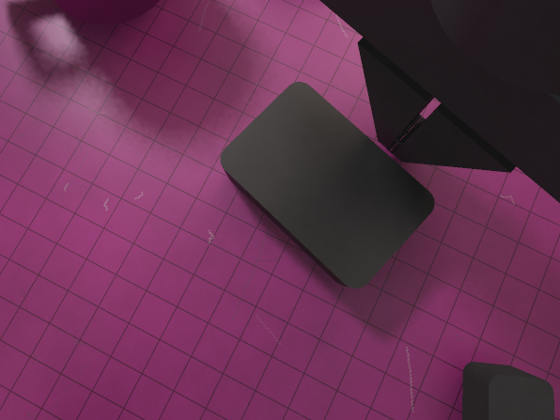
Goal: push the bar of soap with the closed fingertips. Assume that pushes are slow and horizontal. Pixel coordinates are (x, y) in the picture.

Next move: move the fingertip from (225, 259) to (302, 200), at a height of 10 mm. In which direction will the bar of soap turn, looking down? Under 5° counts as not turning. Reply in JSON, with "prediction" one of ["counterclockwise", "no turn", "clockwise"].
{"prediction": "no turn"}

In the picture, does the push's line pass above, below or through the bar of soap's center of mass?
Through it

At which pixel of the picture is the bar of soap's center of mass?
(323, 186)

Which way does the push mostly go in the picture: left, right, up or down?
right
